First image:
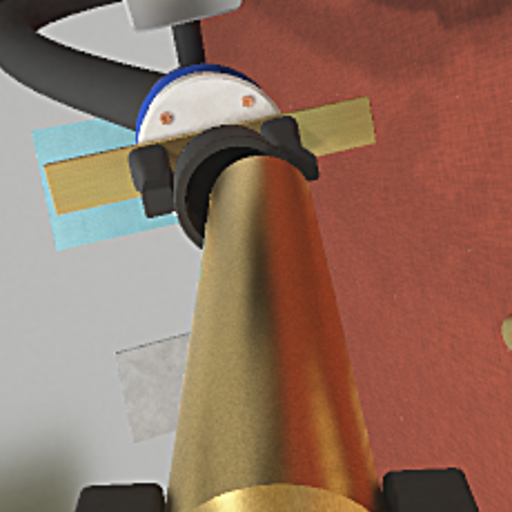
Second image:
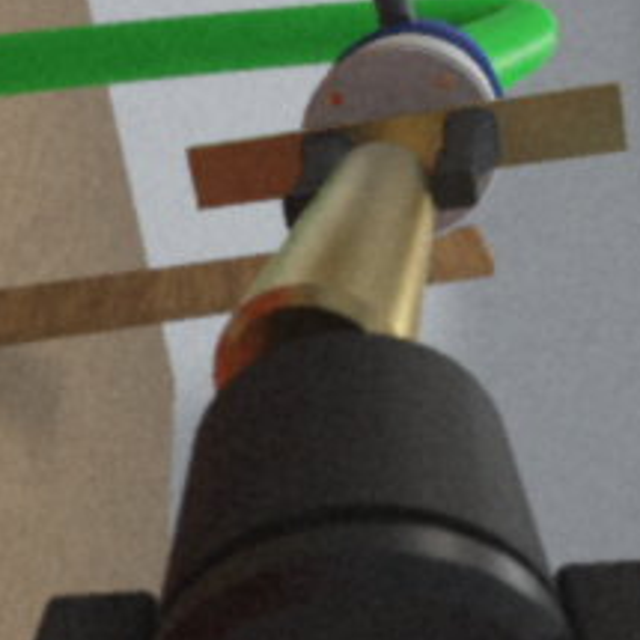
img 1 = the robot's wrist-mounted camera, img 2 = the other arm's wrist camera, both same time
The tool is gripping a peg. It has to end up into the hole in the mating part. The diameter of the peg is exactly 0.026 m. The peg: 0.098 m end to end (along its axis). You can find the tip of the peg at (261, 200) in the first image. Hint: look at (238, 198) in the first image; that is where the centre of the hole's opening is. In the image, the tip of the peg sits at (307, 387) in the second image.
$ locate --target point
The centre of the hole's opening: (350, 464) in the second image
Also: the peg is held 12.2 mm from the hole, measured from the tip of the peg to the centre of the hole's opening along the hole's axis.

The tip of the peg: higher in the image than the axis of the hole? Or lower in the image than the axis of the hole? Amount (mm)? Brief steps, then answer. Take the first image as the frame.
Tip at (261, 200), hole at (238, 198)
Gap along the axis ≈ 12.2 mm
Pushed straight in, it lands at (254, 190)
Its miss has a component of 8.2 px up in the image
Scale that way ≈ 3.53 px/mm
Offset = 8.2 / 3.53 = 2.3 mm
=> Higher, 2.3 mm
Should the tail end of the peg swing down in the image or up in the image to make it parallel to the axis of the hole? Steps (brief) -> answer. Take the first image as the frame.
Tip at (261, 200)
50 mm back along its center line: (266, 317)
If it were straight, that would be at (302, 266)
The difference has a component of 51.9 px down in the image
At about 5.34 px/mm, that's 51.9 / 5.34 = 9.7 mm
Its tail end leans asin(9.7 / 50) = 11° that way, so its tip points up in the image
=> Up
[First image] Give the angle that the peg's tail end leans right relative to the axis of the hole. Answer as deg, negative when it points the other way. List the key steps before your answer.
Tip at (261, 200)
50 mm back along its center line: (266, 317)
If it were straight, that would be at (302, 266)
The difference has a component of 35.3 px left
At about 5.54 px/mm, that's 35.3 / 5.54 = 6.4 mm
Its tail end leans asin(6.4 / 50) = 7° that way, so its tip points right
=> -7
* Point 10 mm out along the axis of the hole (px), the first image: (242, 207)
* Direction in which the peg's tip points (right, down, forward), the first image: [-0.03, -0.35, 0.94]
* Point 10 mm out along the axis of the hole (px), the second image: (347, 406)
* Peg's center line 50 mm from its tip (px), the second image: (357, 257)
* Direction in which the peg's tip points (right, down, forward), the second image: [-0.13, 0.20, -0.97]
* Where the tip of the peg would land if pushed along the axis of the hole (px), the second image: (306, 456)
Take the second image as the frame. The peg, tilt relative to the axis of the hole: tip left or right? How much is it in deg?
Left, 10 degrees
